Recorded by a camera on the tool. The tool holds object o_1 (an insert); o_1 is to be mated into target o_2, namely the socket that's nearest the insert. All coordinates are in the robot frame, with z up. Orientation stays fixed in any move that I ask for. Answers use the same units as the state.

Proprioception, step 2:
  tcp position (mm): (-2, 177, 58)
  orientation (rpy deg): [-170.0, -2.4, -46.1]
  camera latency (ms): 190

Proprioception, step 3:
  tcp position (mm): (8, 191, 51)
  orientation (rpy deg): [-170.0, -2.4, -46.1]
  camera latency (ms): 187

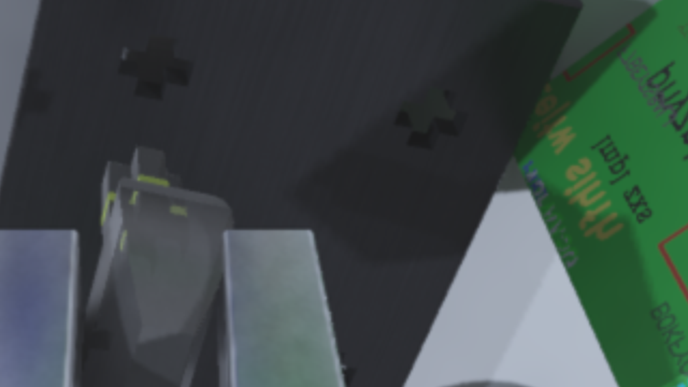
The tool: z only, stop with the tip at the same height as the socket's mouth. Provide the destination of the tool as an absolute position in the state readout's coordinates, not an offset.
(8, 191, 29)

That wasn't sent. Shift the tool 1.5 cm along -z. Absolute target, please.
(8, 191, 36)

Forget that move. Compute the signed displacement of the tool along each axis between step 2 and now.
(10, 14, -7)
